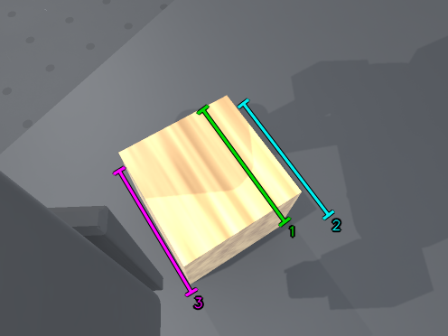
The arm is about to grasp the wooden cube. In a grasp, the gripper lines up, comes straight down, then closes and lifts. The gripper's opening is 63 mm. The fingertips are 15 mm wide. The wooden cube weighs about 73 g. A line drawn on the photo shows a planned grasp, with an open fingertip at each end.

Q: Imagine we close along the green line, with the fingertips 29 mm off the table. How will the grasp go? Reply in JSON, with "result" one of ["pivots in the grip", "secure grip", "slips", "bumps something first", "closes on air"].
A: {"result": "secure grip"}
